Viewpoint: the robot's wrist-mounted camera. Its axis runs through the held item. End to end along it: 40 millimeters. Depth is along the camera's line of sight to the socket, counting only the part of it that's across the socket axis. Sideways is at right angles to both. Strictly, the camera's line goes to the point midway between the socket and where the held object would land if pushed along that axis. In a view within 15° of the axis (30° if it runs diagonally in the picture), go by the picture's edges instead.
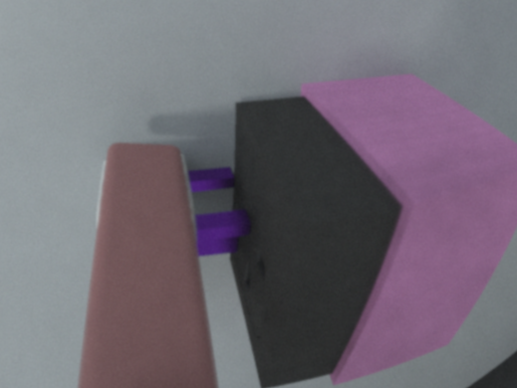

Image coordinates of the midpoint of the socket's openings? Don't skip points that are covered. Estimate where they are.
(249, 261)
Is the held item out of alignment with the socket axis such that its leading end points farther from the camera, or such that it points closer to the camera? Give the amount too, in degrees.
0°
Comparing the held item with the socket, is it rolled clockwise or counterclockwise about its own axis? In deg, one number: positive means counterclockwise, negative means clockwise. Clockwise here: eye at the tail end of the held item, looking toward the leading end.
-1
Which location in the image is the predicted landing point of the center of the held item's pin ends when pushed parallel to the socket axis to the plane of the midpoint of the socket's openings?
(244, 221)
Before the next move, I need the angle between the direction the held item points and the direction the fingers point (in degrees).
90
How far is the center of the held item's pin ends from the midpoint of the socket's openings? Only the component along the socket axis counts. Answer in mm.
1.8 mm
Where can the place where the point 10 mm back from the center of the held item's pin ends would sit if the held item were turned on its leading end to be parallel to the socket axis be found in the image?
(207, 225)
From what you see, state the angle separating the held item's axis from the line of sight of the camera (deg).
79
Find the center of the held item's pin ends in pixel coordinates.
(239, 221)
